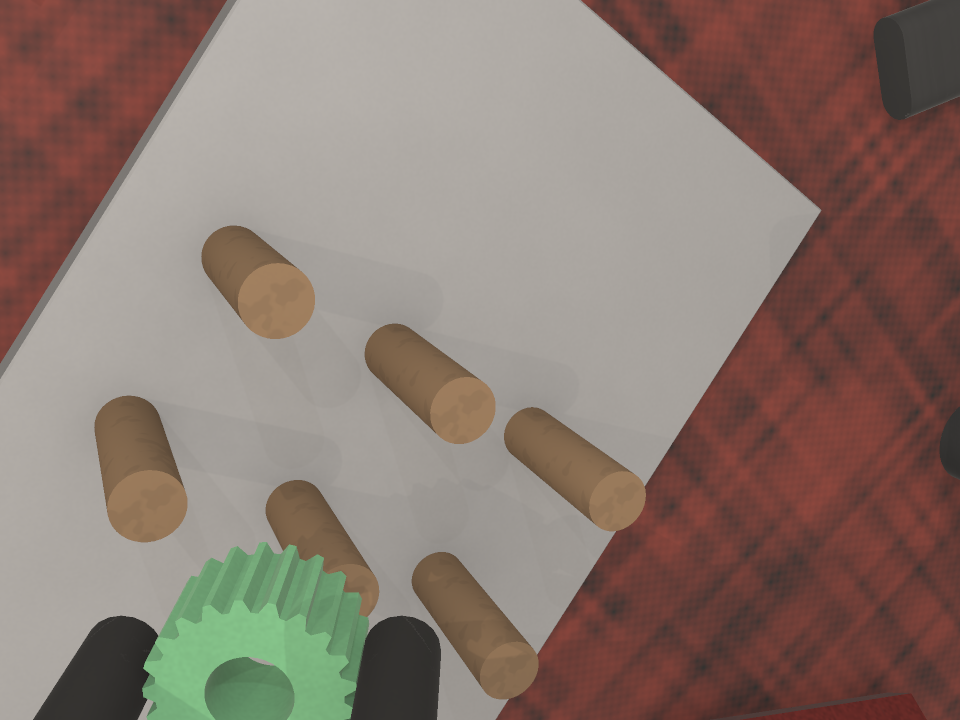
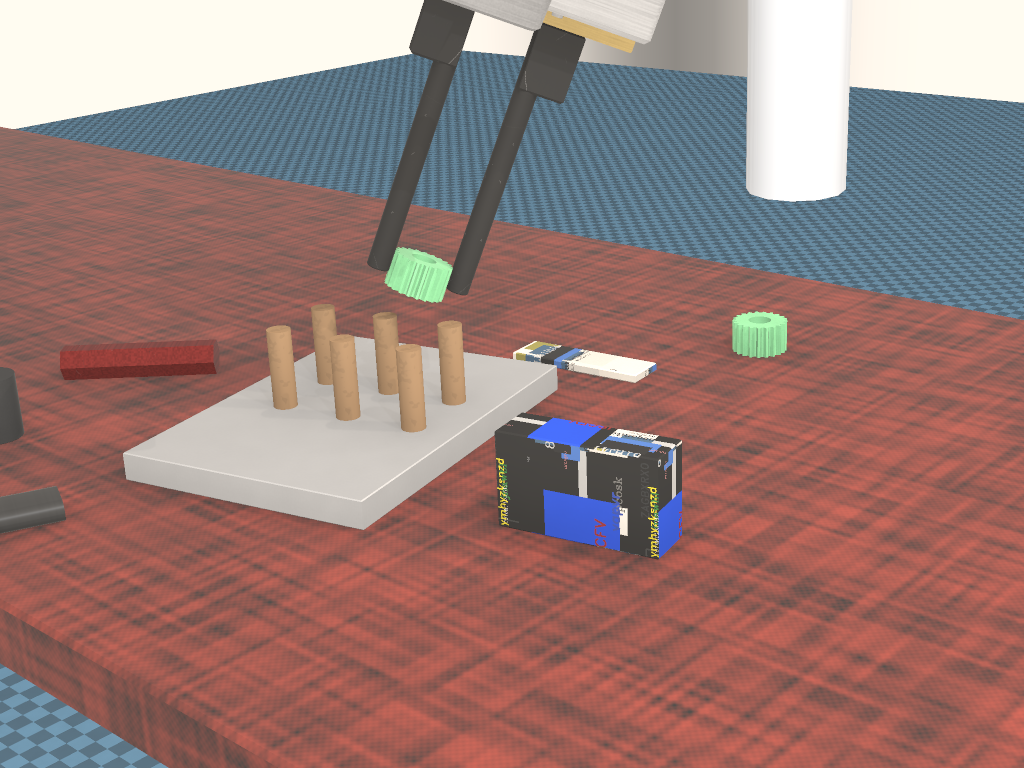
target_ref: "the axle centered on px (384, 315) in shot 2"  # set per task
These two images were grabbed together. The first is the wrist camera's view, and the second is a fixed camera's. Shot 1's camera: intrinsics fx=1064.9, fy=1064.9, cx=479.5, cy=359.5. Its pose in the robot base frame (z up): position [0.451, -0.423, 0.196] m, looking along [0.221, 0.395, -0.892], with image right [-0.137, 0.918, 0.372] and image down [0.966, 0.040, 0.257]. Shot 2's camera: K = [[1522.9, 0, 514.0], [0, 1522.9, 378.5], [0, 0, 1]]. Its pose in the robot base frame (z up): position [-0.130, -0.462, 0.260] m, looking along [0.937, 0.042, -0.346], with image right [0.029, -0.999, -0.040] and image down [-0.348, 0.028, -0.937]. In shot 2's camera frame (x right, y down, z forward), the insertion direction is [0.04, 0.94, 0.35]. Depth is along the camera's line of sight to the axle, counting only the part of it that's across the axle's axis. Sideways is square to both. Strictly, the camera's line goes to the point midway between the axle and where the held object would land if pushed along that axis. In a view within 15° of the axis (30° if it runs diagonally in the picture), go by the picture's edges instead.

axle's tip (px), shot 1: (345, 596)
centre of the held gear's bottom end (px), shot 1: (272, 630)
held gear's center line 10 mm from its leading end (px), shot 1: (258, 671)
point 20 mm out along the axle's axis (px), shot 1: (383, 661)
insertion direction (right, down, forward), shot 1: [-0.37, -0.26, 0.89]
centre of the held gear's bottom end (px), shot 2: (413, 290)
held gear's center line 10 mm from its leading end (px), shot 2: (420, 270)
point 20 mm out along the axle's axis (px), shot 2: (381, 273)
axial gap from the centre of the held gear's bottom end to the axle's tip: 11.9 mm
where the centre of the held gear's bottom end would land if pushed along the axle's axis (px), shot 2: (415, 315)
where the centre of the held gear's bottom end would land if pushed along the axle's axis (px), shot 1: (256, 592)
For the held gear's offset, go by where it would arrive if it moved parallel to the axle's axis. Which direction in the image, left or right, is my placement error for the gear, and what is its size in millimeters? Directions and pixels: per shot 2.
Right, 13.7 mm
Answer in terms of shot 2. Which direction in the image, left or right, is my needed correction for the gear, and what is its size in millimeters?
Left, 13.7 mm
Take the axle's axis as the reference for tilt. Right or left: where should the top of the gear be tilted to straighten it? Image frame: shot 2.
left
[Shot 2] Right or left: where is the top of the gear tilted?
right
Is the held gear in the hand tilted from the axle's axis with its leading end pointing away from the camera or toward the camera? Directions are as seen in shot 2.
toward
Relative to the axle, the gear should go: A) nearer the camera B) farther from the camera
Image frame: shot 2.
B
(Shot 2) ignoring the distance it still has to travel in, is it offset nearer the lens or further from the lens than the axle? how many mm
nearer the lens, 3.1 mm
